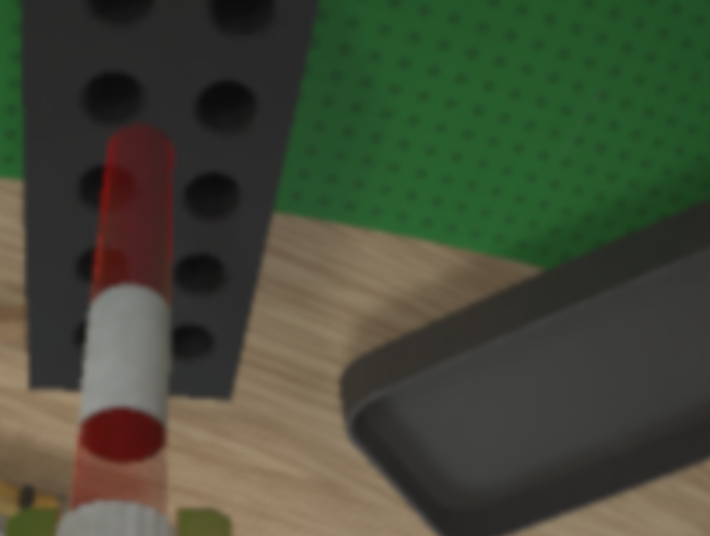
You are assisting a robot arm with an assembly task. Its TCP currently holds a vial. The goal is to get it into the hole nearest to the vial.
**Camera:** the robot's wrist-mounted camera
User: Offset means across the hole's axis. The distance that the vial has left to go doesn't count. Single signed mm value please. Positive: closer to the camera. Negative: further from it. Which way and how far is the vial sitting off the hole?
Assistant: 3
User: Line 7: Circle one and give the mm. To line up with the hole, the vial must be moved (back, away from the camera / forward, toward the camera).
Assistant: Back, away from the camera, 3 mm
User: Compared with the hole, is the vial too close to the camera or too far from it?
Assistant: Too close
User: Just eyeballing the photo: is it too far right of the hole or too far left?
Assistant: It's too far right.
